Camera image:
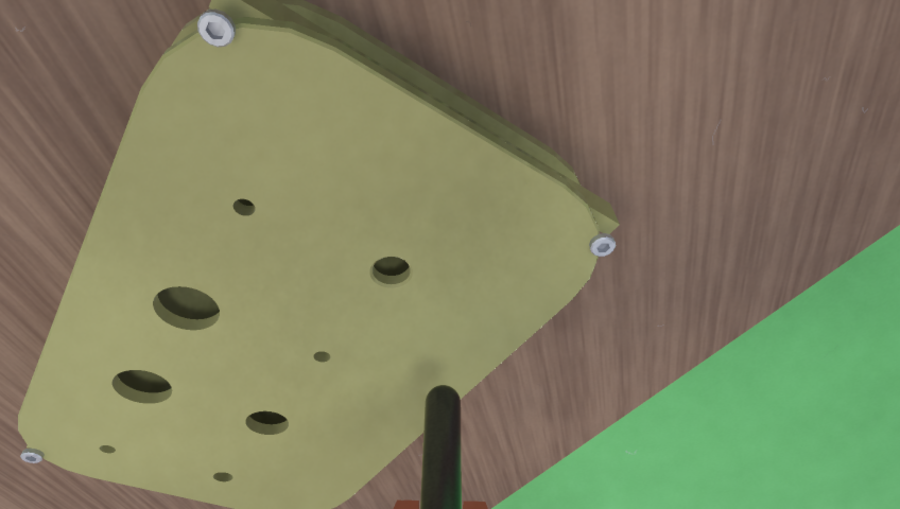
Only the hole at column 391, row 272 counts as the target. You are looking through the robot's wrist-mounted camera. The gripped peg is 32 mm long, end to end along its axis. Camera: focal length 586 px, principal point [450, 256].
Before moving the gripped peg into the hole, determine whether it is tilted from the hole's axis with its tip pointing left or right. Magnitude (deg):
Right, 4 degrees
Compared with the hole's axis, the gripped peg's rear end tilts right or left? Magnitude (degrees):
Left, 4 degrees
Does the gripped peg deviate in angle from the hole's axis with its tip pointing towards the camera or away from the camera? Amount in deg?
Towards, 1 degree
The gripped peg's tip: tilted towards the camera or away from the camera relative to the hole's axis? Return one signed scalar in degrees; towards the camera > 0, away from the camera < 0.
+1
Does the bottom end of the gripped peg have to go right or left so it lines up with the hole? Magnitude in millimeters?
Left, 8.5 mm
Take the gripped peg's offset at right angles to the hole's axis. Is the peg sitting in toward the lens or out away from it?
out
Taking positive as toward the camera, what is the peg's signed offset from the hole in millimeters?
-17.0 mm
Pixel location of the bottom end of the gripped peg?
[443, 388]
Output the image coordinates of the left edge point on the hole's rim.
[372, 273]
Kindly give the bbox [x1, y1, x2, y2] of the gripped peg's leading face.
[435, 383, 451, 393]
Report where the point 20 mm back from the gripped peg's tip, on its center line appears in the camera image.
[441, 497]
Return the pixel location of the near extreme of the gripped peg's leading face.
[443, 383]
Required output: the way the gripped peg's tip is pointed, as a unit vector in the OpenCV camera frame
[0.01, -0.67, 0.75]
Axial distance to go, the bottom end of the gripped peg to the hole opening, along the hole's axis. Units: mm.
12.6 mm
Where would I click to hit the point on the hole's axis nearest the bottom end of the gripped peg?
[390, 326]
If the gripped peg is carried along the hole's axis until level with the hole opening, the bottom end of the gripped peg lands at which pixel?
[439, 334]
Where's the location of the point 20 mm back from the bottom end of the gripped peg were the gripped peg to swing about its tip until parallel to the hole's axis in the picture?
[450, 496]
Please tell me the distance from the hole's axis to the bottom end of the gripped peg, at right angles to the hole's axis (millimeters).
19.0 mm
